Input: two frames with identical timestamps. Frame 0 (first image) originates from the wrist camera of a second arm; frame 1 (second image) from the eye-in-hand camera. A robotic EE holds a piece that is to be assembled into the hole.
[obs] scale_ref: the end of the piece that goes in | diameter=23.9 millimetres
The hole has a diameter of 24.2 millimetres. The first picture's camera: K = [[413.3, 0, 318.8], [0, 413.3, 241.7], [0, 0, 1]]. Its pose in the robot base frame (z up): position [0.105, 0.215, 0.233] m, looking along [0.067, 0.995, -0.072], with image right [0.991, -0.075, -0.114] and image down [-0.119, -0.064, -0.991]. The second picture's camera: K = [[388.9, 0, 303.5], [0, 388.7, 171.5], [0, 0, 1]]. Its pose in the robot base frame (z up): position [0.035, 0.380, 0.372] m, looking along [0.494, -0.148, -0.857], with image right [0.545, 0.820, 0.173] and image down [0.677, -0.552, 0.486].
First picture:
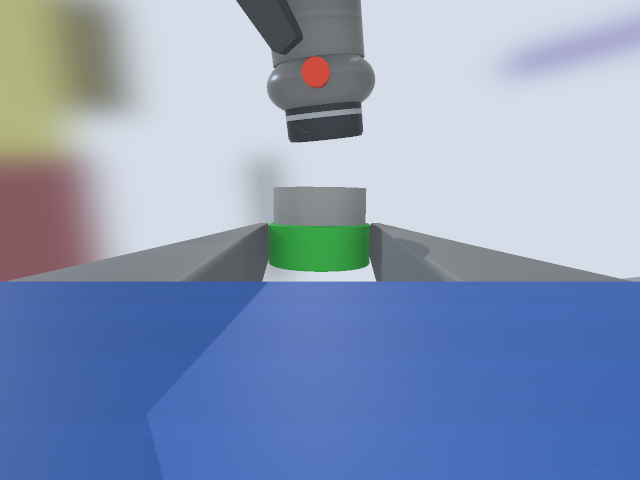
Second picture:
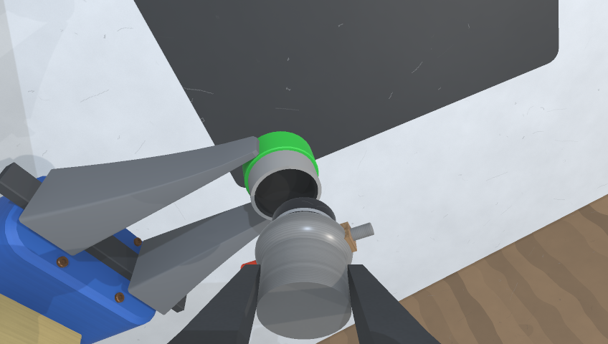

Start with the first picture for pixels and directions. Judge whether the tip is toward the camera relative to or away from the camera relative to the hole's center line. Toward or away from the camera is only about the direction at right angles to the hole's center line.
Away

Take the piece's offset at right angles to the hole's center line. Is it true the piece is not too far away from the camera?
No

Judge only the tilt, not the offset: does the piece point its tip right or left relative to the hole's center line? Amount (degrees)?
6° right

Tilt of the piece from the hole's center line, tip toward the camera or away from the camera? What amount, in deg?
10° away

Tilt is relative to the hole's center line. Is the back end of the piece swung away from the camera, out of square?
No

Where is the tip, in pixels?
(326, 138)

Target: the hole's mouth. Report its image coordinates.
(319, 188)

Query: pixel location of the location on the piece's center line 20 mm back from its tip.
(319, 71)

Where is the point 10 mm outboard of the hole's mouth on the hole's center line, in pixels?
(320, 156)

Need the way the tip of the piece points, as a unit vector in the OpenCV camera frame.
[0.10, 0.96, 0.27]

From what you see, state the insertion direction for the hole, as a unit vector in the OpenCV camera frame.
[-0.01, 0.99, 0.10]

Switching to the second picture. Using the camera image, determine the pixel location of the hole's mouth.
(286, 195)

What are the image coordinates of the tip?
(303, 220)

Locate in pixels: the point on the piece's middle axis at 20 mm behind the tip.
(303, 261)

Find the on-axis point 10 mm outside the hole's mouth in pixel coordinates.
(291, 211)

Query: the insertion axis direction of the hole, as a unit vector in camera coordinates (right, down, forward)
[-0.20, -0.59, 0.78]

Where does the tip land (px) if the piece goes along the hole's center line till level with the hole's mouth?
(296, 194)

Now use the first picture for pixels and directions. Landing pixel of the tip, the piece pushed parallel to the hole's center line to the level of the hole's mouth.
(325, 188)

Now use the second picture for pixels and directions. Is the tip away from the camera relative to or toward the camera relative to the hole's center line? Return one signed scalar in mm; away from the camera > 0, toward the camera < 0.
0.8

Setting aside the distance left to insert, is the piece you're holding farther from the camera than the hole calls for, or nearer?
Farther
